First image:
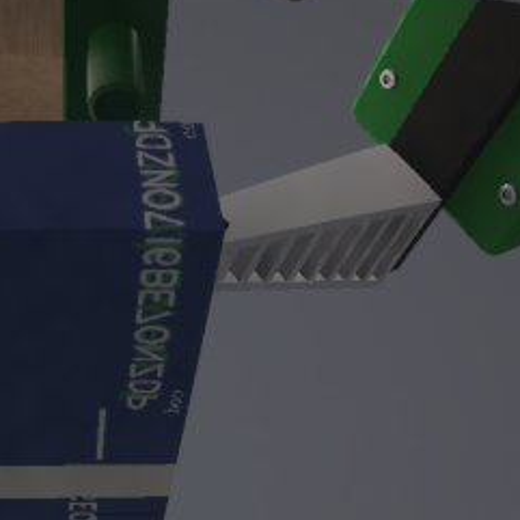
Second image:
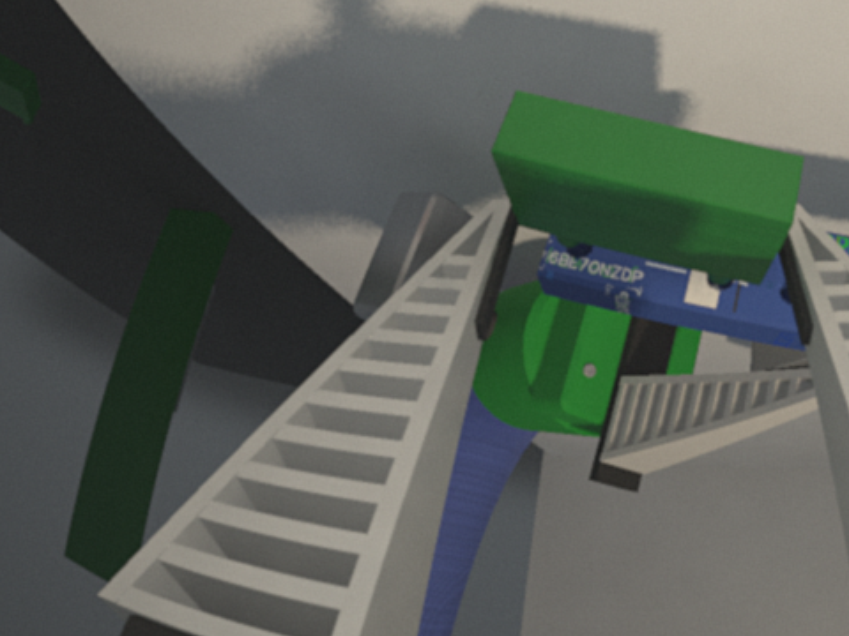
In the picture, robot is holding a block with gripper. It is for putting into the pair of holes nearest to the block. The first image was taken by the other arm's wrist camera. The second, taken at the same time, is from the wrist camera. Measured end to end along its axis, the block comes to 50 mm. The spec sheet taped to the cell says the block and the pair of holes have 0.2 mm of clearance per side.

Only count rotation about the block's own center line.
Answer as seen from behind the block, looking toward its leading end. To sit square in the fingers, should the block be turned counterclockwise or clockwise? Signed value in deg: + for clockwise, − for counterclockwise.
-13.6
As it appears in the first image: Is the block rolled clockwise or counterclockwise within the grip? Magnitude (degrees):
Counterclockwise, 13.6 deg
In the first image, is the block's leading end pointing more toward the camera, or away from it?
Toward
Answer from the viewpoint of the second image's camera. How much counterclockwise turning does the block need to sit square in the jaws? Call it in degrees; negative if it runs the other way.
13.6
